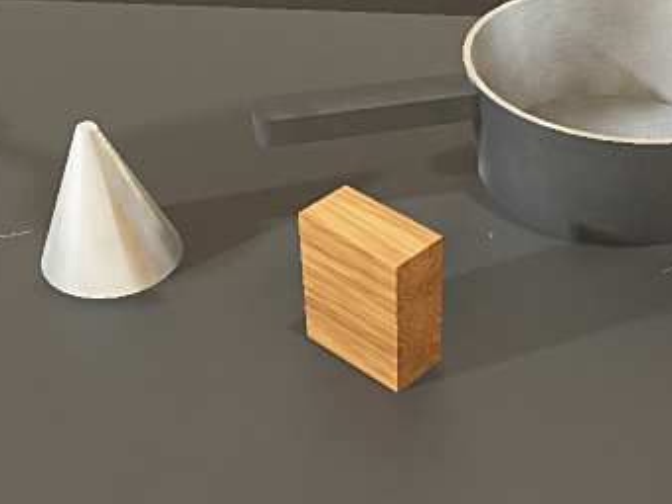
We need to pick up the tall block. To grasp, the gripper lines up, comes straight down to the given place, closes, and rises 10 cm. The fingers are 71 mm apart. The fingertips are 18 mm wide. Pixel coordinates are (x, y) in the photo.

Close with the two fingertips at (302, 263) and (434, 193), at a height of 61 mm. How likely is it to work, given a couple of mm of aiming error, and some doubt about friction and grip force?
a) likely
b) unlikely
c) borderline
a
